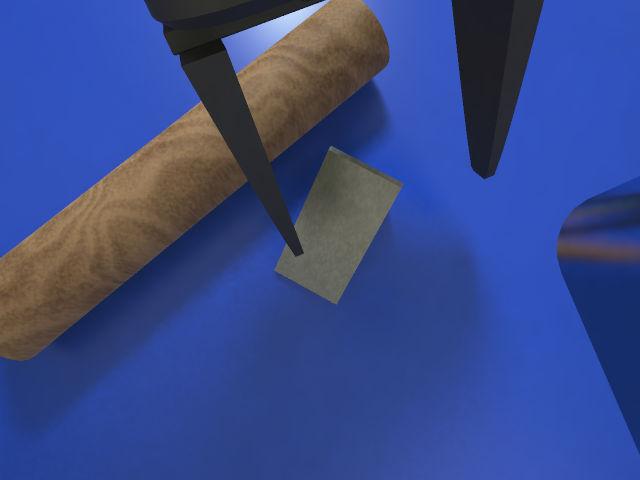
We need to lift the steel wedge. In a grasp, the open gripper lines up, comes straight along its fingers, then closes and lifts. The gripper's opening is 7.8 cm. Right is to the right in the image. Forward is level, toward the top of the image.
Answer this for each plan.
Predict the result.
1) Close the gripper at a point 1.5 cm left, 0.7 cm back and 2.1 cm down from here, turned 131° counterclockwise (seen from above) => It's held firmly, and lifts cleanly.
